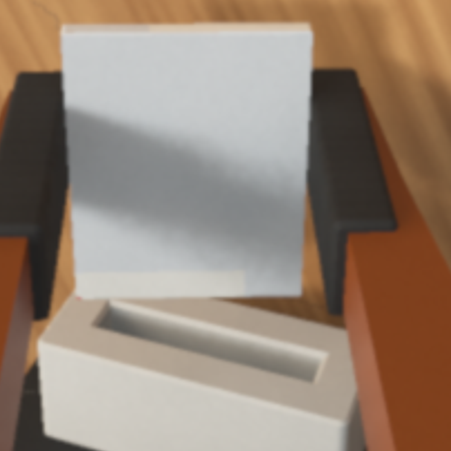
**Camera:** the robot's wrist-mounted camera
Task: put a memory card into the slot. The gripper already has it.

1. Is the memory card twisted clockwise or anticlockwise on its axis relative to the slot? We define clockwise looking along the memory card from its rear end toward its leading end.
Anticlockwise
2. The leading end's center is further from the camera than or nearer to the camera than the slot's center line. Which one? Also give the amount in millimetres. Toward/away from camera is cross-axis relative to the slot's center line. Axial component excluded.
Nearer, 2.7 mm
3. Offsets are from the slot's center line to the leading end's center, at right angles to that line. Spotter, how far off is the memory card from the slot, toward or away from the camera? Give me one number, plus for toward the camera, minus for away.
+2.7 mm
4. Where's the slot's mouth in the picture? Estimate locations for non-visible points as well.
(207, 339)
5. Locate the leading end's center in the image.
(189, 292)
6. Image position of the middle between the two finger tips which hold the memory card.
(187, 110)
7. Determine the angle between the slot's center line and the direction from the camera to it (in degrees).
49 deg
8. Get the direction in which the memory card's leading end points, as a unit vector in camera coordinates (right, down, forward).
[-0.01, 0.90, 0.44]
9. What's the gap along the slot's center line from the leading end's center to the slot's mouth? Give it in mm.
9.0 mm
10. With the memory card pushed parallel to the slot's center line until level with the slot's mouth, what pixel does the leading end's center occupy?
(189, 356)
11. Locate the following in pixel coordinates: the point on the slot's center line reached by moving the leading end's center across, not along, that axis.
(207, 276)
